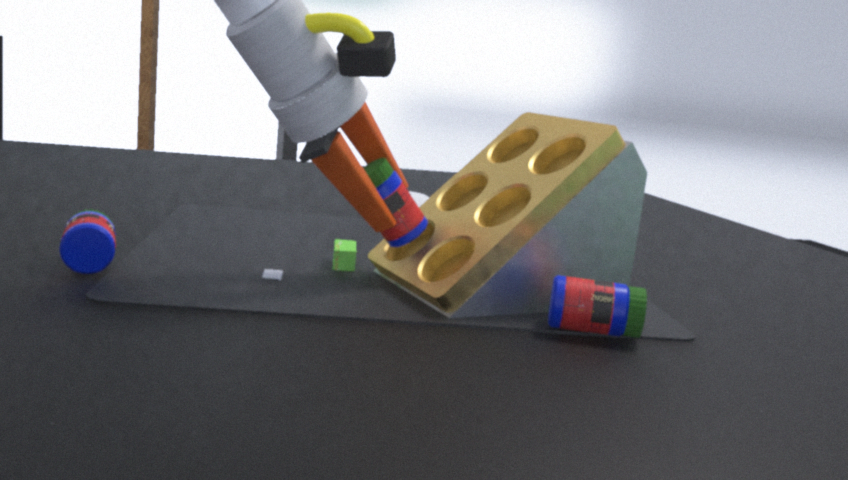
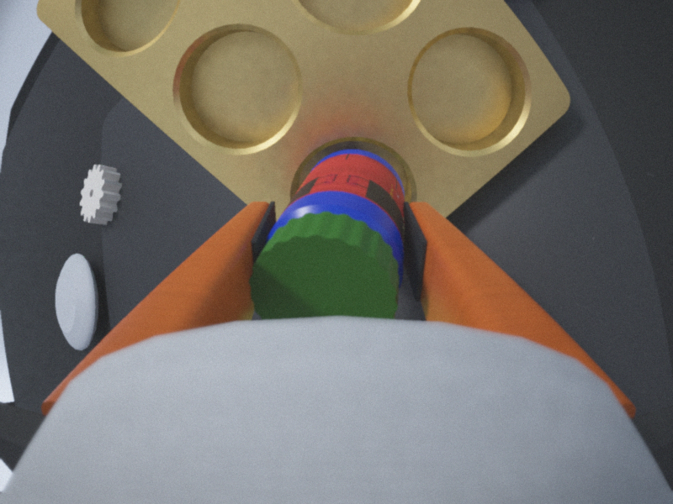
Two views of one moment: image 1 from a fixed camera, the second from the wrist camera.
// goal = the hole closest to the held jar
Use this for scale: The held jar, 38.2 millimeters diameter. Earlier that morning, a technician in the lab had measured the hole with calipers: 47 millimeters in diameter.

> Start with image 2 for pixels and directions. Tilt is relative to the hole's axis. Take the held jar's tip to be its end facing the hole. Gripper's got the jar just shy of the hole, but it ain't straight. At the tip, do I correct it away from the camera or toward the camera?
Away
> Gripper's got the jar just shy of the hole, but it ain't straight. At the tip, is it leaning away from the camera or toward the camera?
Toward
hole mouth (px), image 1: (408, 239)
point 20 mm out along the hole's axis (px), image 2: (355, 219)
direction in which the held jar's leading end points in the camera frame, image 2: [0.17, -0.50, 0.85]
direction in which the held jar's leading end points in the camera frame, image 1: [0.52, 0.79, 0.33]
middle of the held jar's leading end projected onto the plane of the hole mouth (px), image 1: (412, 238)
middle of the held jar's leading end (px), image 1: (409, 234)
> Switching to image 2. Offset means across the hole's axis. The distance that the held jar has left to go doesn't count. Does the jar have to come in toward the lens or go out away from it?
out
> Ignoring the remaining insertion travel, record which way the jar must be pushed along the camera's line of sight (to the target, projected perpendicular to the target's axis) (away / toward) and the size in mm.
Away, 3.2 mm
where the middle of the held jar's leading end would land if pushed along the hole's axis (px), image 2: (354, 191)
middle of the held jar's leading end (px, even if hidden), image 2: (354, 195)
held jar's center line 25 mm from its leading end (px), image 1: (393, 210)
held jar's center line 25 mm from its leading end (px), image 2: (345, 225)
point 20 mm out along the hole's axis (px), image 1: (396, 222)
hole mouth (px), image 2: (353, 199)
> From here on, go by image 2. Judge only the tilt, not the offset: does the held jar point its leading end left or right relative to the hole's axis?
right
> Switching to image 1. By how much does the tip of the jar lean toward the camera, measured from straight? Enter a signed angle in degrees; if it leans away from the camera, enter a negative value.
9°
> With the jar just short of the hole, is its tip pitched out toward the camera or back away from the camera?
Out toward the camera
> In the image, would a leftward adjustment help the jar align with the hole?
Yes
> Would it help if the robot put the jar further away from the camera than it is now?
Yes
